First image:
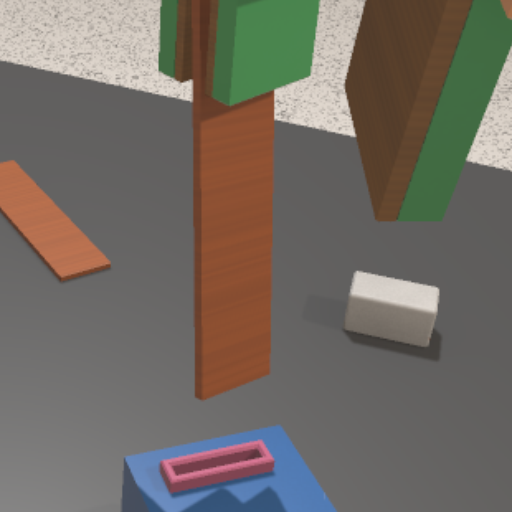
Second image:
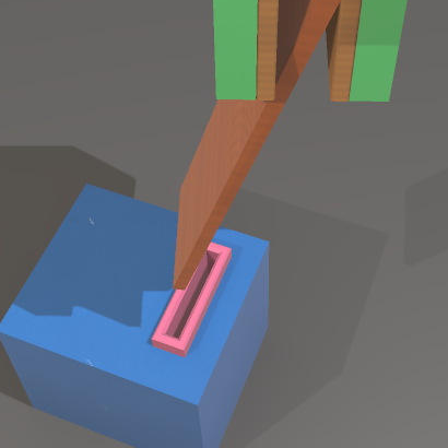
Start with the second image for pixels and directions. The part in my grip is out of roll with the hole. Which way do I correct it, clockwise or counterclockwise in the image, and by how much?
Clockwise, by 20.5°.
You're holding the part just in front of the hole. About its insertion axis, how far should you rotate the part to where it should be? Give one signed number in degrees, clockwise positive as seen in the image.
+20.5°
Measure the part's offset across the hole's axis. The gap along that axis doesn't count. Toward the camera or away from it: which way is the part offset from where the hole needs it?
Toward
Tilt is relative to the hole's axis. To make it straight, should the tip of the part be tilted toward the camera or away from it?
The tip should be tilted 10.0° toward the camera.
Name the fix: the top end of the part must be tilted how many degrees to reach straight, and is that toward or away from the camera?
10.0 degrees away from the camera
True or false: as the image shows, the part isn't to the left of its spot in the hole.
False
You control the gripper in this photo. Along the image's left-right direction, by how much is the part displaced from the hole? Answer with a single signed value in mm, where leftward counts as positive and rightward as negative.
+1 mm
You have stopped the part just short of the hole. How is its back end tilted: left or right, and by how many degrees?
Right, 14.1°
